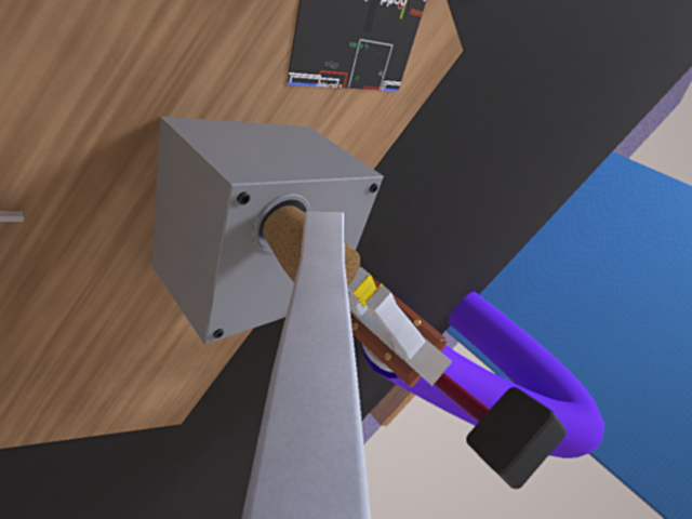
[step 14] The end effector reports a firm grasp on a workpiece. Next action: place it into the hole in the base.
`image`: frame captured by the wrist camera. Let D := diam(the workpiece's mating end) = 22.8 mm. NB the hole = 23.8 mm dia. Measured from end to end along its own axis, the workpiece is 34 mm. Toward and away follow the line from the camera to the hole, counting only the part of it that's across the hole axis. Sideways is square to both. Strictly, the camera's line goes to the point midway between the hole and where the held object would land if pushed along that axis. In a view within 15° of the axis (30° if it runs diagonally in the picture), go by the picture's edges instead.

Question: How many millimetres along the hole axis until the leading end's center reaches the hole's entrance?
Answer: 3.5 mm
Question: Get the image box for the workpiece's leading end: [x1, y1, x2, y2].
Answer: [263, 205, 301, 243]
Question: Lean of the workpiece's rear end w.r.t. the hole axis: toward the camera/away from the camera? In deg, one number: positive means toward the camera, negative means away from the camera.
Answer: 1.1
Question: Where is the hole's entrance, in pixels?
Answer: (283, 224)
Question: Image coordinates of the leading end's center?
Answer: (282, 225)
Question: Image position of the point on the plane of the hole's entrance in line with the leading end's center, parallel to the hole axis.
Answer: (278, 220)
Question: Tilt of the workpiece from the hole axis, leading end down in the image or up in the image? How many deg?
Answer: up, 1.9°
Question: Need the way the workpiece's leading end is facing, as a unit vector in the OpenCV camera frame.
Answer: [-0.61, -0.59, 0.53]
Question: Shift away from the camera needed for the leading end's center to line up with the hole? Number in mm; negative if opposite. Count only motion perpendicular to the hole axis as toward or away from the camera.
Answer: 4.3
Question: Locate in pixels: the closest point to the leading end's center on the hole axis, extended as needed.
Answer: (288, 229)
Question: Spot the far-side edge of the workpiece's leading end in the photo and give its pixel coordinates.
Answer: (293, 234)
